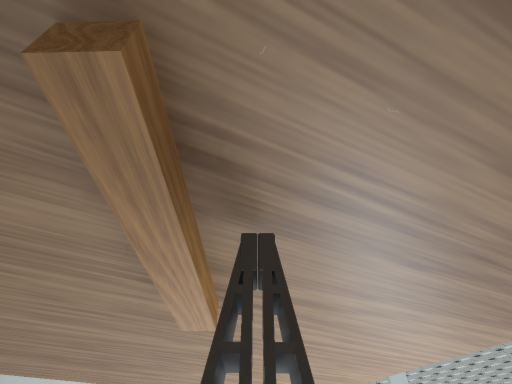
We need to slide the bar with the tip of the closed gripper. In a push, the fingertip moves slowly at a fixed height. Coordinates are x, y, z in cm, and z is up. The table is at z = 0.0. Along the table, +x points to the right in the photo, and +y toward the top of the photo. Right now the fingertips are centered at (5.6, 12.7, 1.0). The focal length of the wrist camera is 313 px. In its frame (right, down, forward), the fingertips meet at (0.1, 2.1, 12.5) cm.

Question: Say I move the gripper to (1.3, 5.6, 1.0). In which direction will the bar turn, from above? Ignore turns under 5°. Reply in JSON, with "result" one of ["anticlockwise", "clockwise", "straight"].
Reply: {"result": "clockwise"}

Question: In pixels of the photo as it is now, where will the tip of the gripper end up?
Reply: (181, 312)
